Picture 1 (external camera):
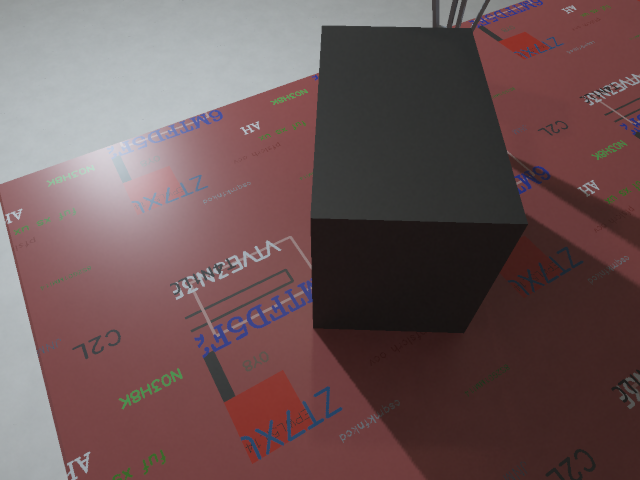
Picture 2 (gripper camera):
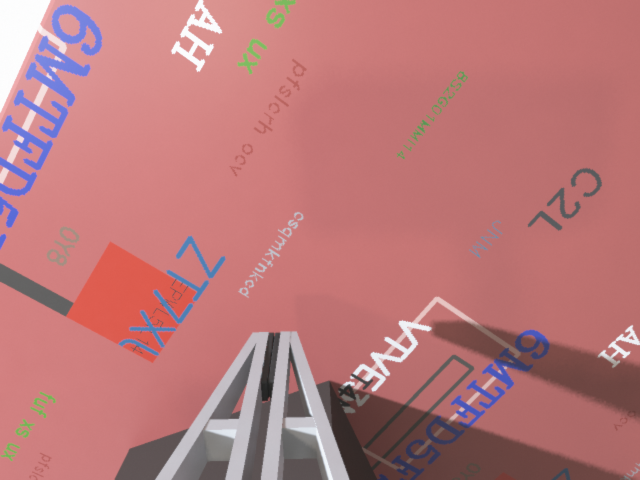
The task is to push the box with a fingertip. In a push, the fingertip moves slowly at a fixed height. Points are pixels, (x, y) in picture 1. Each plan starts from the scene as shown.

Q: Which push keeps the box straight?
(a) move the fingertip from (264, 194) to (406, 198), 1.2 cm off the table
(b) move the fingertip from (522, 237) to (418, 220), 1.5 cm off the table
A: (b)

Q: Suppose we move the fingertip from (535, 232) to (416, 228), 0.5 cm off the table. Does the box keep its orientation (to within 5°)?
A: Yes.
